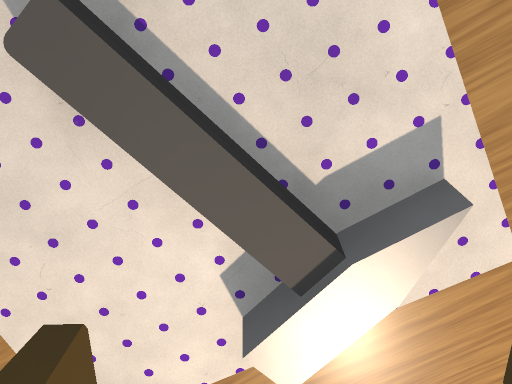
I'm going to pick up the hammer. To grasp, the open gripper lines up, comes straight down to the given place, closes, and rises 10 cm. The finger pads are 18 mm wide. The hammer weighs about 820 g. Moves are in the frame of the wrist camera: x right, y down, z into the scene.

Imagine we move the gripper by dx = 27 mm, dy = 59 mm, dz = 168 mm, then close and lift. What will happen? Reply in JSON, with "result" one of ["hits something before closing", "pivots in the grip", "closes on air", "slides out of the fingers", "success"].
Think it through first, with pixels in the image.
Open fingertips: [252, 361] and [395, 358]
Their height above the table: 10 mm
Way in: clear.
The fingers overlap it by 22 mm from their tips.
They meet a corner or a slope.
That's too steep for friction to hold.
Answer: {"result": "slides out of the fingers"}
